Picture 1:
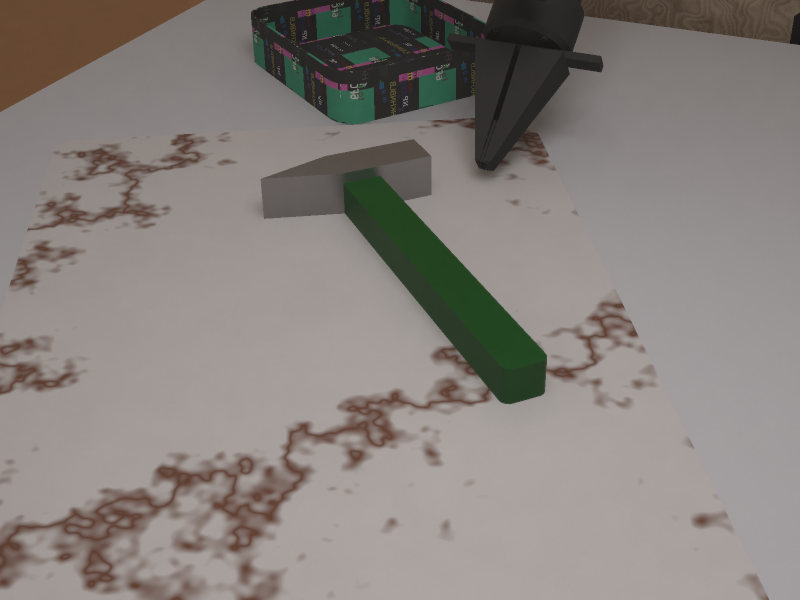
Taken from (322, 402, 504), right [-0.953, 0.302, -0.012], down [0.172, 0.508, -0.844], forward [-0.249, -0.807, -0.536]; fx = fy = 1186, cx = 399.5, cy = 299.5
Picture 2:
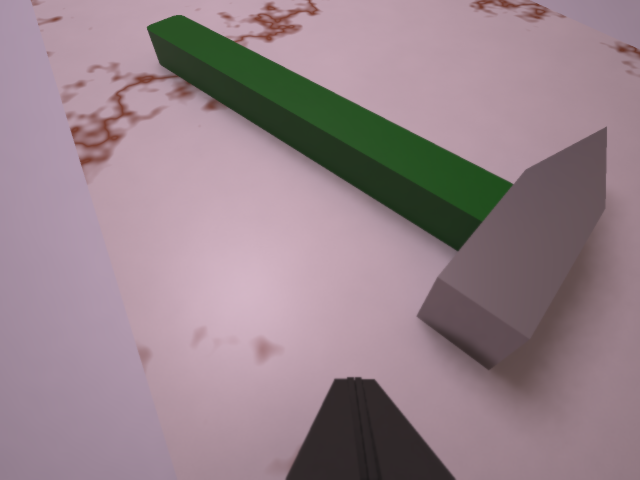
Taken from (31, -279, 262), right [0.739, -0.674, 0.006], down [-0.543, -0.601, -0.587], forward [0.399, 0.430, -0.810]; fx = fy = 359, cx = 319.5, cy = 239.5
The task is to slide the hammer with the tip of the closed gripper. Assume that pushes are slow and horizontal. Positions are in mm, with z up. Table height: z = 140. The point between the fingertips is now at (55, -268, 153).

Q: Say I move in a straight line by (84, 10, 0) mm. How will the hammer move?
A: It slides along with almost no turn.

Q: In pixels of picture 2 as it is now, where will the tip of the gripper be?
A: (485, 222)

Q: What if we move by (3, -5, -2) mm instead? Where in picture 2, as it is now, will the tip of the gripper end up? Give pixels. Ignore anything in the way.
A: (370, 402)
